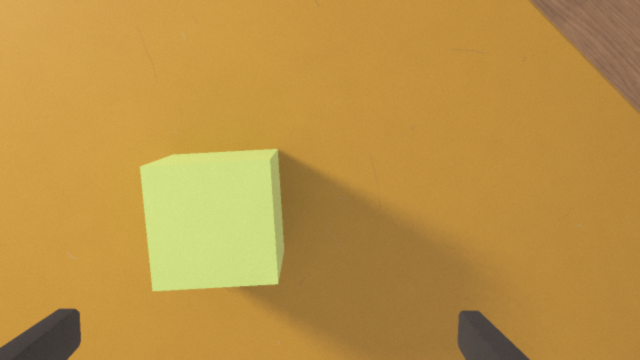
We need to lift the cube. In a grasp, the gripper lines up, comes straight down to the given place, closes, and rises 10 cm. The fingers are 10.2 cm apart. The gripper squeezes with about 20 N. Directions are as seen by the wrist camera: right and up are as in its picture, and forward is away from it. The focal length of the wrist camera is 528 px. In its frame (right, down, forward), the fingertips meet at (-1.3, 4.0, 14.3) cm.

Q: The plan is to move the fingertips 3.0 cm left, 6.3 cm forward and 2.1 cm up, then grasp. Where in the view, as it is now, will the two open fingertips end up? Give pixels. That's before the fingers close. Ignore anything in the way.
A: (77, 227) and (340, 229)

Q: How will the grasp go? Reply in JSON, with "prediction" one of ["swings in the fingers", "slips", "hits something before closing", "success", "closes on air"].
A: {"prediction": "closes on air"}

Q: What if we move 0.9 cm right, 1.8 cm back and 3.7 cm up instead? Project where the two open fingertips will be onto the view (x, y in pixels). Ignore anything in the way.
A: (83, 190) and (517, 194)
